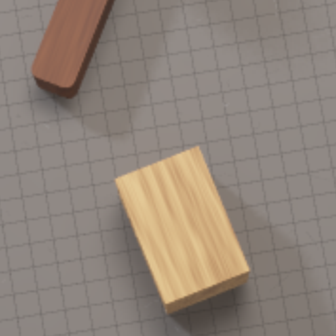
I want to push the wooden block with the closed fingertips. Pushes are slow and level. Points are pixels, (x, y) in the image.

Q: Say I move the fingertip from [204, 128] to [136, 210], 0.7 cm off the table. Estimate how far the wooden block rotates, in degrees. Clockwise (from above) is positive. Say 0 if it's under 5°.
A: -48
